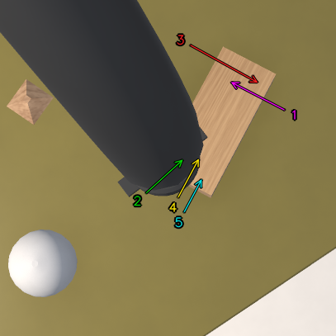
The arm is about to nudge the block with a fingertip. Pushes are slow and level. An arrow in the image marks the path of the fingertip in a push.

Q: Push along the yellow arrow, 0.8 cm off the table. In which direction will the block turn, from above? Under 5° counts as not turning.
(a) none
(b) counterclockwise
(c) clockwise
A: a
